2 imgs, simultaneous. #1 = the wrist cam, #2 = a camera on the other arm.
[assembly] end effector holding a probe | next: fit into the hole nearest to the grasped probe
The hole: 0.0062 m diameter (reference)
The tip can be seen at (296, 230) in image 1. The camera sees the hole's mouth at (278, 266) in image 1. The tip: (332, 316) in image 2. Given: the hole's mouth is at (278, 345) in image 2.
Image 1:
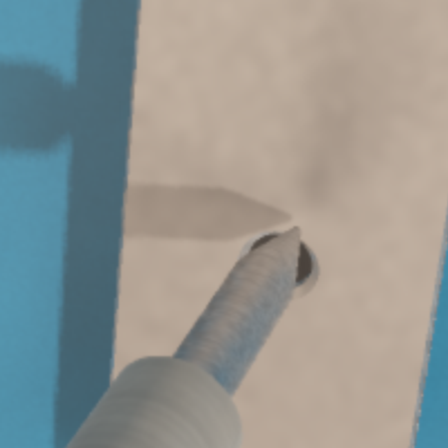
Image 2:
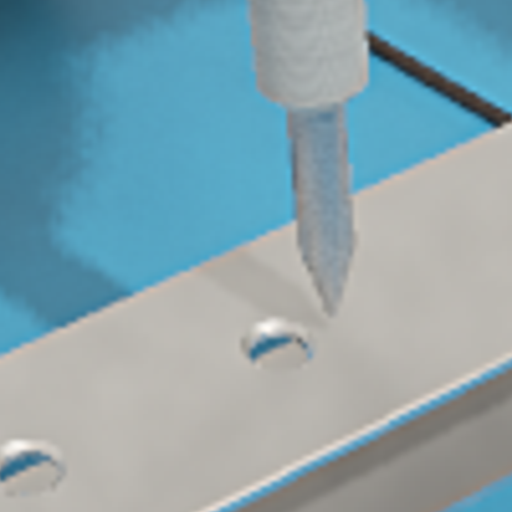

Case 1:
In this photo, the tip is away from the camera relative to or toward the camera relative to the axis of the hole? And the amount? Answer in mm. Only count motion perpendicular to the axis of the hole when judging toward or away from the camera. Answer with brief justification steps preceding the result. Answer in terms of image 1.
Image 1: tip at (296, 230), hole at (278, 266)
Image 2: tip at (332, 316), hole at (278, 345)
Let g be the gap along the axis, d the offset away from image 1's camera, and s the offset to the right in image 1
s ≈ 0.6 mm
In image 1 it looks -3.6 mm out along the axis: 0.59 g + 0.81 d = -3.6
In image 2 it looks 3.1 mm out along the axis: 0.74 g - 0.31 d - 0.59 s = 3.1
Solving: g = 2.1 mm, d = -6.0 mm
Answer: Toward, 6.0 mm
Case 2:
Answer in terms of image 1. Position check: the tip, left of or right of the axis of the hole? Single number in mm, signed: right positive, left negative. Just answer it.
0.6
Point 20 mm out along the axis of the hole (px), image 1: (233, 403)
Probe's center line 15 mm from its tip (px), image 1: (236, 323)
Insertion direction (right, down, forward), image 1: [0.18, -0.35, 0.92]
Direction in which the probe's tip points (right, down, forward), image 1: [0.34, -0.32, 0.88]
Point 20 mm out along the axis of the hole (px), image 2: (281, 192)
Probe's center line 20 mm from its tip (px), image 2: (318, 148)
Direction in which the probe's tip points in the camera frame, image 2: [0.10, 0.82, 0.56]
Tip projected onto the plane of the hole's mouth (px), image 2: (332, 331)
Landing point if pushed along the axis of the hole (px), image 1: (300, 217)
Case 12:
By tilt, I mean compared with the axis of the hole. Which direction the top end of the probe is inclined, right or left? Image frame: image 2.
It is inclined to the left.
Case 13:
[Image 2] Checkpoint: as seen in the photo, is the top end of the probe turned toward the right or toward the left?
left
